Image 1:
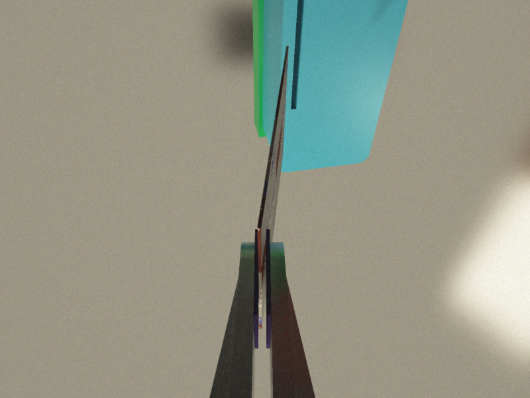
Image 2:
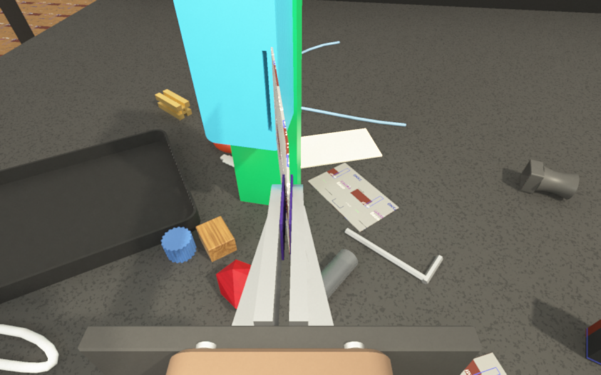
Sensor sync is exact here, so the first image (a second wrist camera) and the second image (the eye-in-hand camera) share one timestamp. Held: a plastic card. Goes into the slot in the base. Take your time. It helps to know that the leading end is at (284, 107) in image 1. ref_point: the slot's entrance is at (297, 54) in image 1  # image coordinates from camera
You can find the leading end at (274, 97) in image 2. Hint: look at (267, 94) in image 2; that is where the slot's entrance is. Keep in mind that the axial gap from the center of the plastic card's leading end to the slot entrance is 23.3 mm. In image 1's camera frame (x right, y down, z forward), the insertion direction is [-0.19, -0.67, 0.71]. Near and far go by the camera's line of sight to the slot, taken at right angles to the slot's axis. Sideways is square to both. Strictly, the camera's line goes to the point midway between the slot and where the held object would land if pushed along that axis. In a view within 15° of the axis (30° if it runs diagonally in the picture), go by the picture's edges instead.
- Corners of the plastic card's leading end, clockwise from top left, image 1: (286, 49), (288, 49), (283, 153), (281, 152)
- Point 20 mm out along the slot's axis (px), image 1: (310, 73)
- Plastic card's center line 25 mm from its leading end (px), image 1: (279, 144)
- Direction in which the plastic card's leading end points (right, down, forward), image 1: [0.12, -0.73, 0.67]
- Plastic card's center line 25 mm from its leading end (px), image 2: (277, 120)
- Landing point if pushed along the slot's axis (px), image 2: (284, 77)
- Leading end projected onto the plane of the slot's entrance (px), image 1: (272, 83)
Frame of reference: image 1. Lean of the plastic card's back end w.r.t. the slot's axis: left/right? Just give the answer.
Left
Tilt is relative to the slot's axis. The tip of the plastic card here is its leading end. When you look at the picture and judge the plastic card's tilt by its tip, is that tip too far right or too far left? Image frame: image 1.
The tip is too far right.
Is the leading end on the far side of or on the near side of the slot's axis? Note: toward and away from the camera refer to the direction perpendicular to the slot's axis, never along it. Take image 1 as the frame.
Far side
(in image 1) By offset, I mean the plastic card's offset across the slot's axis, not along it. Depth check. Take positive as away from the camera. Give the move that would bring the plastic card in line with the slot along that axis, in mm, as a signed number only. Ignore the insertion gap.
-5.6
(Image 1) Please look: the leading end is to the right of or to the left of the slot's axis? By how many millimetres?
16.1 mm left
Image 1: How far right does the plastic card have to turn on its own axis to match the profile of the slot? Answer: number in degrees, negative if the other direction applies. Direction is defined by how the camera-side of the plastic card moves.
0
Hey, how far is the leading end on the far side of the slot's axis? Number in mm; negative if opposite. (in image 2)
-16.5
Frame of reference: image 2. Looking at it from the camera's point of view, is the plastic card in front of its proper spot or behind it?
front
